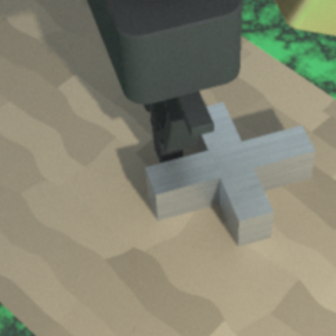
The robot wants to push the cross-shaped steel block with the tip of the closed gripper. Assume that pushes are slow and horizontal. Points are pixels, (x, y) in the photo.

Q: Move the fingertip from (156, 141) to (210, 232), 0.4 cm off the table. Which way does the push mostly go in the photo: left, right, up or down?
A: down

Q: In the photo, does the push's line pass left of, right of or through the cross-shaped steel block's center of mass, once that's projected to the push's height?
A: Left of it

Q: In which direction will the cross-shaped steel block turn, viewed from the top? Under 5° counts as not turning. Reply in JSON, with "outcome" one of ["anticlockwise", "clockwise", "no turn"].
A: {"outcome": "anticlockwise"}
